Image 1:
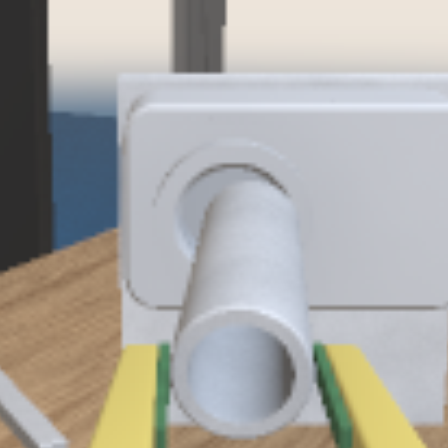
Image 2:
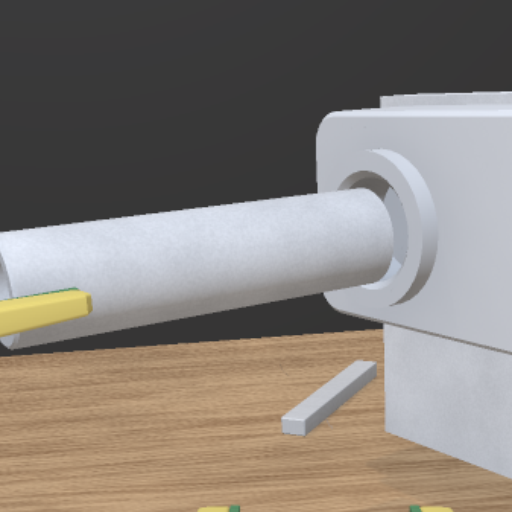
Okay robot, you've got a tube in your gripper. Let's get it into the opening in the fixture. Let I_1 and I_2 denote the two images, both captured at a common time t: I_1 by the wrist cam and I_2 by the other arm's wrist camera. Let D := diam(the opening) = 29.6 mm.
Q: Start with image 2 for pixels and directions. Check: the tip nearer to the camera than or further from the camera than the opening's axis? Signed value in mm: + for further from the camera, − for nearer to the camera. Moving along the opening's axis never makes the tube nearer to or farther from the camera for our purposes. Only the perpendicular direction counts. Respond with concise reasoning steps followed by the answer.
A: Image 2: tip at [364, 236], opening at [367, 230]
Image 1: tip at [250, 227], opening at [233, 221]
Let g be the gap along the axis, d the offset away from image 2's camera, and s the offset downward in image 2
s ≈ 1.3 mm
In image 2 it looks 1.0 mm out along the axis: 0.76 g + 0.65 d = 1.0
In image 1 it looks 4.4 mm across the axis (right is positive): -1.0 d + 0.01 s = 4.4
Solving: g = 5.1 mm, d = -4.4 mm
So: -4.4

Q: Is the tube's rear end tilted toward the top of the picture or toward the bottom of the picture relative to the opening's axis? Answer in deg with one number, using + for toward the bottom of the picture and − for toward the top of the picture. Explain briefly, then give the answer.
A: Tip at [364, 236]
50 mm back along its center line: [204, 260]
If it were straight, that would be at [212, 263]
The difference has a component of 3.6 px toward the top of the picture
At about 4.03 px/mm, that's 3.6 / 4.03 = 0.9 mm
Its rear end leans asin(0.9 / 50) = 1° that way, so its tip points toward the bottom of the picture
So: -1

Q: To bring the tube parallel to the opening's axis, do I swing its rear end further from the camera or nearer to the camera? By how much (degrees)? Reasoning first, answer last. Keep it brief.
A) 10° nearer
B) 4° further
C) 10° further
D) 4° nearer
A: If it were straight, the tube would be seen about 50° from end-on
It's seen about 54° from end-on
Its rear end leans 54 - 50 = 4° further from the camera, so its tip points nearer to the camera
So: D

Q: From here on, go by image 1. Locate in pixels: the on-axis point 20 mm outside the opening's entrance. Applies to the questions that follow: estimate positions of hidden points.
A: [237, 240]

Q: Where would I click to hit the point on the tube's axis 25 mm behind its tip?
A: [249, 253]

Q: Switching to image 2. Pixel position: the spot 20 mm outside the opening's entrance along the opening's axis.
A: [311, 240]

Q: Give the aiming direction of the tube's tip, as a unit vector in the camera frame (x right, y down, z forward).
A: [0.85, -0.20, 0.48]

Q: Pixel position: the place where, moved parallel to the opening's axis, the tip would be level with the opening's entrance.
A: [377, 234]

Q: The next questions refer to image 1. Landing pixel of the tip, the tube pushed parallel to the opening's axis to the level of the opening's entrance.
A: [249, 222]

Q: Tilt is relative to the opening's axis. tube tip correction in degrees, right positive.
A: -5

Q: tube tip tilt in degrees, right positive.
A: 5
